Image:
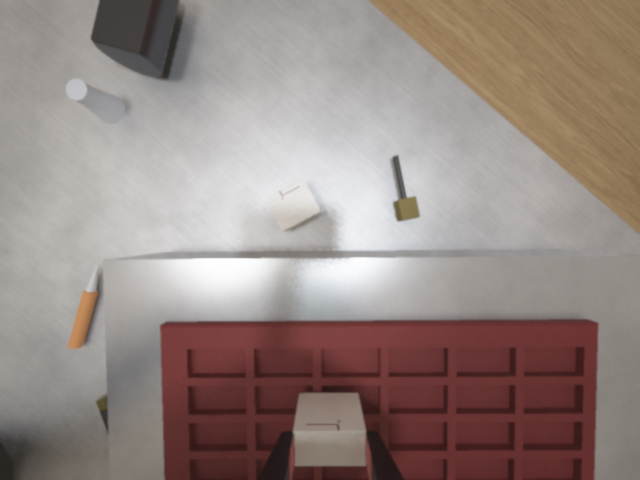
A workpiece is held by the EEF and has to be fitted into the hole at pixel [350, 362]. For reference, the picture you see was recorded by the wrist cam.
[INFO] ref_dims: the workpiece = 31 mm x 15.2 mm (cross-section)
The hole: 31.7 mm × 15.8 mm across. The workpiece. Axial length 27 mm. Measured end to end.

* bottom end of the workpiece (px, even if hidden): (328, 406)
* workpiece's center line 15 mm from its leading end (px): (329, 427)
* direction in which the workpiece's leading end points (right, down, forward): [0.02, -0.01, 1.00]
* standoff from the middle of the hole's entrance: 1.6 mm
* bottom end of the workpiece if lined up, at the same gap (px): (351, 364)
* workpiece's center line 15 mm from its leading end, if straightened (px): (329, 428)
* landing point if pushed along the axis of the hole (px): (328, 404)
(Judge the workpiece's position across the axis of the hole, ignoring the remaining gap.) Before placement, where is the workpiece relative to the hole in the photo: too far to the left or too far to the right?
It's too far to the left.
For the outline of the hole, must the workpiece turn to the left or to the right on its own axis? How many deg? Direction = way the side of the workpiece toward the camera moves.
1 degree right
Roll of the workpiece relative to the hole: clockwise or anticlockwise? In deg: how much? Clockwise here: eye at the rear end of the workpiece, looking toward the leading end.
1 degree anticlockwise
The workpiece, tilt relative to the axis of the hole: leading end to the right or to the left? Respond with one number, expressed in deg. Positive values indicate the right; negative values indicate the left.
1
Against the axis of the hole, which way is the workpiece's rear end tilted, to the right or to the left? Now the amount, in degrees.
1 degree left
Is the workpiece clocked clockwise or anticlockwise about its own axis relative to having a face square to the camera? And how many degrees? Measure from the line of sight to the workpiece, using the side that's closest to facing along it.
0 degrees
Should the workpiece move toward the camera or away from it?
toward
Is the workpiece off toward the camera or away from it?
away
